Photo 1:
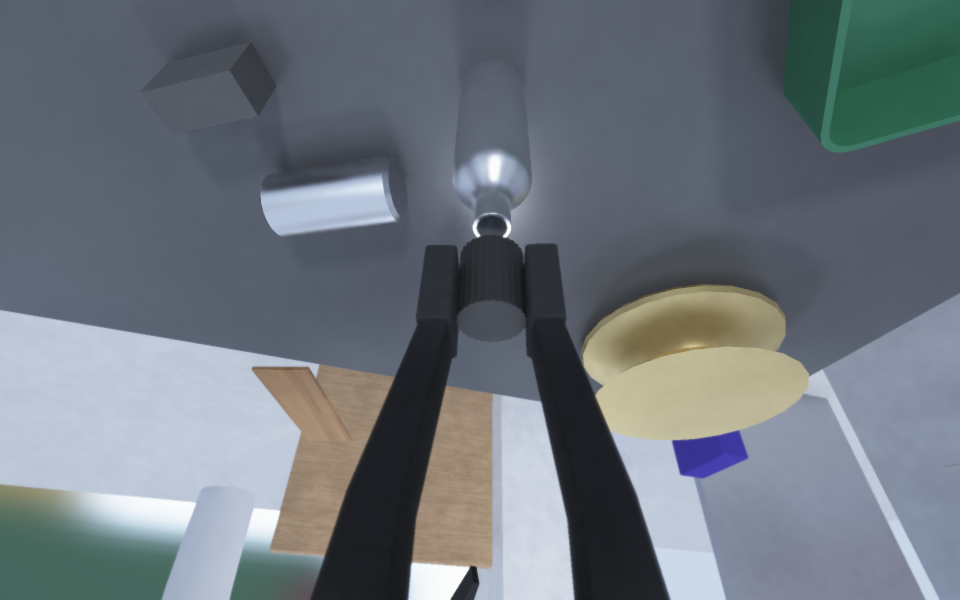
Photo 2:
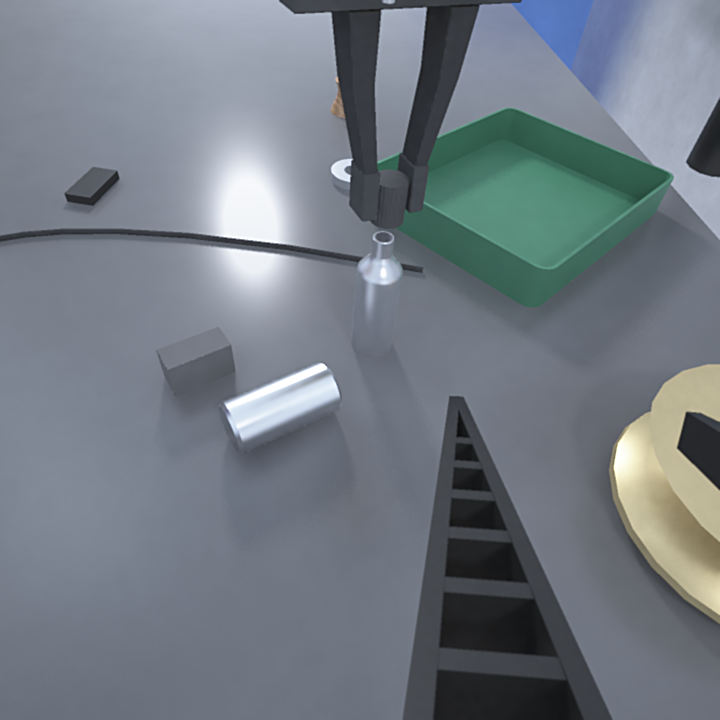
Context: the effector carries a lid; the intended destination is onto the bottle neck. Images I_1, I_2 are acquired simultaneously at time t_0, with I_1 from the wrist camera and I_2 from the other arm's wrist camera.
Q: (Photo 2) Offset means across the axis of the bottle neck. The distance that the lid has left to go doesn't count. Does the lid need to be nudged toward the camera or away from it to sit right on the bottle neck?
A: Away from it
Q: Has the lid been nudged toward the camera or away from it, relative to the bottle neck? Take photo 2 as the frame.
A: Toward it
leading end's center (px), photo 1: (491, 257)
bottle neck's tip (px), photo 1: (491, 228)
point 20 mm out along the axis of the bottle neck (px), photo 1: (491, 280)
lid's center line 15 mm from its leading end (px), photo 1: (491, 300)
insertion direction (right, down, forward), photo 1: [0.02, -0.78, 0.62]
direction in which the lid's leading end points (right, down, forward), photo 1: [0.02, -0.78, 0.63]
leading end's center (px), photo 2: (386, 219)
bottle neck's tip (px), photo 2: (383, 237)
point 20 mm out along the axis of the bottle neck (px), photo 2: (387, 202)
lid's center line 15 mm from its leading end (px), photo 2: (389, 192)
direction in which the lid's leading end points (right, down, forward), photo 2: [-0.06, 0.68, 0.73]
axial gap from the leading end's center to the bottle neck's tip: 11 mm
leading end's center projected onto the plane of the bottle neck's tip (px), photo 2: (384, 237)
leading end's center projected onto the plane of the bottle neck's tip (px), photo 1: (491, 230)
